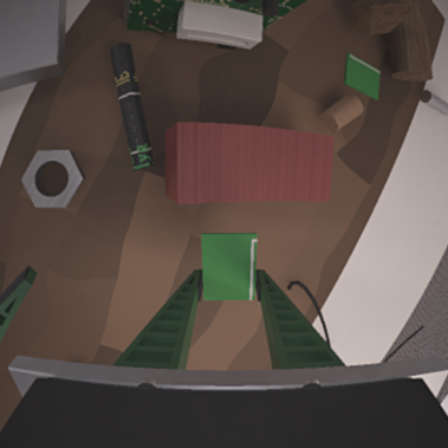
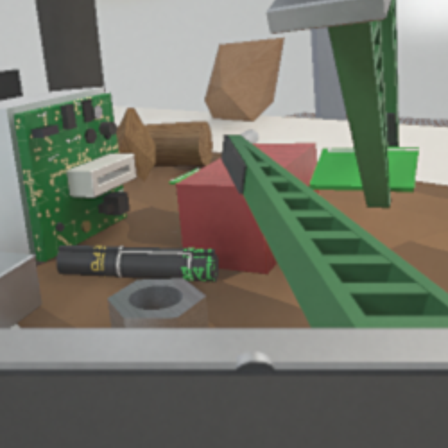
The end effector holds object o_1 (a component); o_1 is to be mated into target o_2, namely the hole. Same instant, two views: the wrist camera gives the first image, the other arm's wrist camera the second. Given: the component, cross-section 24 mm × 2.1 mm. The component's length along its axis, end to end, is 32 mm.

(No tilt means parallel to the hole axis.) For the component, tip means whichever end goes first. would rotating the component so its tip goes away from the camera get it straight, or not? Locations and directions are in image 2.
yes
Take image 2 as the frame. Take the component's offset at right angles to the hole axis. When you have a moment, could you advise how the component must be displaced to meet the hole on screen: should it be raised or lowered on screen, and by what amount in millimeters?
Lowered, 4.9 mm
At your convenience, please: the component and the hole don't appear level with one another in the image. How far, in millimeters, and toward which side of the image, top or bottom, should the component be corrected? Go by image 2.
Toward the bottom, 4.9 mm
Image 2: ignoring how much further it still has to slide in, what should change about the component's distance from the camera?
make it closer
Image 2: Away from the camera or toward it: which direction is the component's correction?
Toward the camera.
